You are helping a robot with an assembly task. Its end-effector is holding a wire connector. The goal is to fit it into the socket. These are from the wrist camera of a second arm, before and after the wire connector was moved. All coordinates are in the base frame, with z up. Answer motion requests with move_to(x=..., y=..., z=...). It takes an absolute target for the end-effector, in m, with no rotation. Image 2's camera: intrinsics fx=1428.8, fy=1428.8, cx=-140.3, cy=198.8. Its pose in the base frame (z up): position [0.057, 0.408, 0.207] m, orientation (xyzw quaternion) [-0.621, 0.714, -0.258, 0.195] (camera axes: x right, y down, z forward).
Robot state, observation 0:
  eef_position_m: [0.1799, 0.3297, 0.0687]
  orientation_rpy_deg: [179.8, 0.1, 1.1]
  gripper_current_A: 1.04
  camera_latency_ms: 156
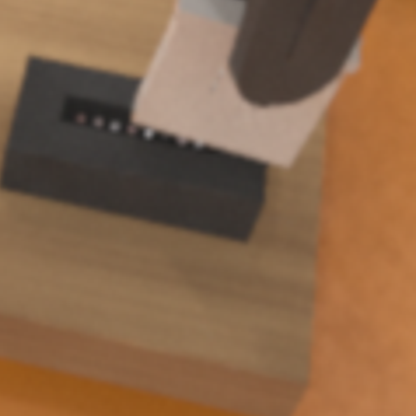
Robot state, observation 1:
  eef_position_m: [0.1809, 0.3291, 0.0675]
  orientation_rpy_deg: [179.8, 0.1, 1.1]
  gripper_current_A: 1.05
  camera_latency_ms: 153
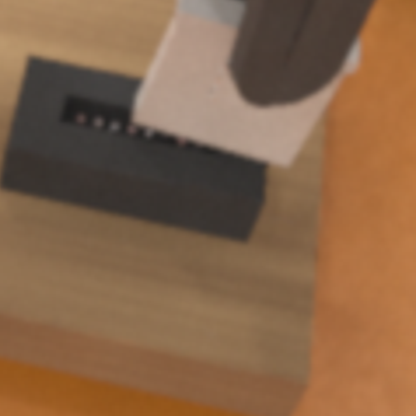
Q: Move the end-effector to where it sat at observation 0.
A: move_to(x=0.1799, y=0.3297, z=0.0687)
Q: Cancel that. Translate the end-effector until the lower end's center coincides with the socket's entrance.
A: move_to(x=0.1851, y=0.3379, z=0.0658)
